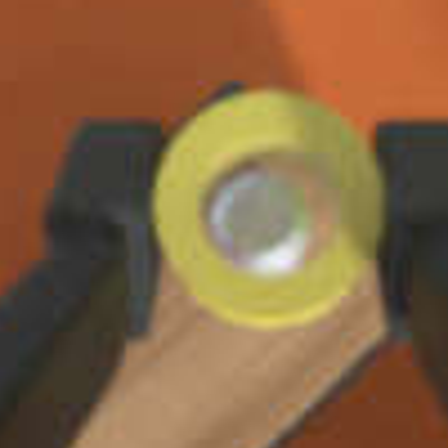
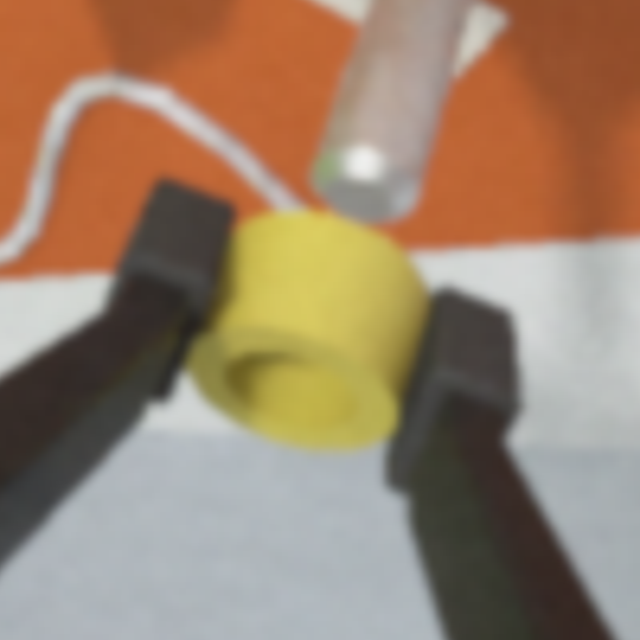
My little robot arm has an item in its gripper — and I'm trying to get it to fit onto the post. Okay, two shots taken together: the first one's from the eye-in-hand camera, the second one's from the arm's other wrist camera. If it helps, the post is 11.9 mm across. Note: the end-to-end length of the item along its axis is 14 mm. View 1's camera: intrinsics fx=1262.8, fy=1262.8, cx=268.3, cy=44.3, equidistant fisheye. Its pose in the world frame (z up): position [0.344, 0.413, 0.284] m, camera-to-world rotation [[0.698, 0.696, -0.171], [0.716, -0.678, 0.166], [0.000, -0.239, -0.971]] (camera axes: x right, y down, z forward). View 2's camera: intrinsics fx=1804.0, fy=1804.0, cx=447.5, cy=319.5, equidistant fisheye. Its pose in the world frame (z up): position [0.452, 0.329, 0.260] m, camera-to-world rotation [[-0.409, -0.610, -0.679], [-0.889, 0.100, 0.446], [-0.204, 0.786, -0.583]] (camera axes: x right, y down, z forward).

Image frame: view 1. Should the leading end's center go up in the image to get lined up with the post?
yes

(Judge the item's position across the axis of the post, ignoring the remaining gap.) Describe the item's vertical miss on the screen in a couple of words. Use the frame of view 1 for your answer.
Too far down

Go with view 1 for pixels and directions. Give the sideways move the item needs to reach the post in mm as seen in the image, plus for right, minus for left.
-1 mm

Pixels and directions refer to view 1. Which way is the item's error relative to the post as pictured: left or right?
Right

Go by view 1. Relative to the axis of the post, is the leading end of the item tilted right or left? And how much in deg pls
1° left

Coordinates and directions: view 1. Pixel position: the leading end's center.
(267, 224)

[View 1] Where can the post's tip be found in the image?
(260, 220)

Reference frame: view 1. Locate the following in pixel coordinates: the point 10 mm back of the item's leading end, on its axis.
(269, 210)

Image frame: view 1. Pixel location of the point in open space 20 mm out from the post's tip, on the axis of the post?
(259, 200)

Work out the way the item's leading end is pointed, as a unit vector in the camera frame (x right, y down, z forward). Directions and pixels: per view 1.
[-0.01, 0.27, 0.96]

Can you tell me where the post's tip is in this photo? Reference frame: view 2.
(359, 200)

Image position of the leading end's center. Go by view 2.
(328, 277)

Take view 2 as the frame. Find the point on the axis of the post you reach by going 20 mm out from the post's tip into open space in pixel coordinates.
(313, 347)

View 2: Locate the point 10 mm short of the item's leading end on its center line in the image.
(302, 355)

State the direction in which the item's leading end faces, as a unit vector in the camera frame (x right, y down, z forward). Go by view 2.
[0.23, -0.80, 0.56]

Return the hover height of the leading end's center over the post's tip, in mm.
12

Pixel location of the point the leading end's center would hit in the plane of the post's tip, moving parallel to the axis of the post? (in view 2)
(356, 188)

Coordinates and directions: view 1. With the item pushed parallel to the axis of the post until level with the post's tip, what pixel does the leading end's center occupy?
(267, 234)
